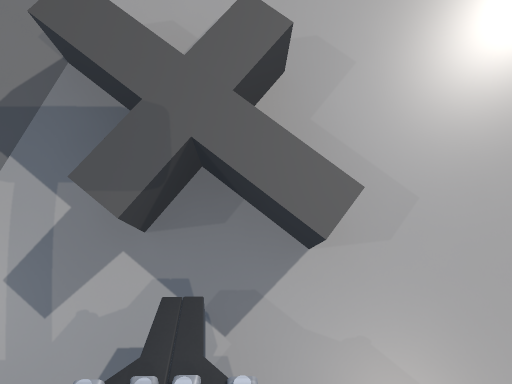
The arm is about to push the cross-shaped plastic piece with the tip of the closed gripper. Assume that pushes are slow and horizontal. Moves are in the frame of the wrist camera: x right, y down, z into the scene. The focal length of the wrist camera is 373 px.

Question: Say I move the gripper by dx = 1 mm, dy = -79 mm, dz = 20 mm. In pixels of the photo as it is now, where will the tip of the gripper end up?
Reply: (197, 91)

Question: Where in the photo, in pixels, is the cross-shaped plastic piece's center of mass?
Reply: (194, 115)

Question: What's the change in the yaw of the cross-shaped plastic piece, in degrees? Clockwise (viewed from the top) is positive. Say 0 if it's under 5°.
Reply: 0

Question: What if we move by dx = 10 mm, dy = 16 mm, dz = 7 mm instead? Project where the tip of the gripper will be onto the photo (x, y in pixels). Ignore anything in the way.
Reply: (215, 345)

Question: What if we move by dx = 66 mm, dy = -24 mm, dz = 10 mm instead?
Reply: (366, 234)

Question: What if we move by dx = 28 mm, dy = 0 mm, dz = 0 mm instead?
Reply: (264, 307)

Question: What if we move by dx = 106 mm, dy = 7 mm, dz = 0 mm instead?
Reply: (494, 327)
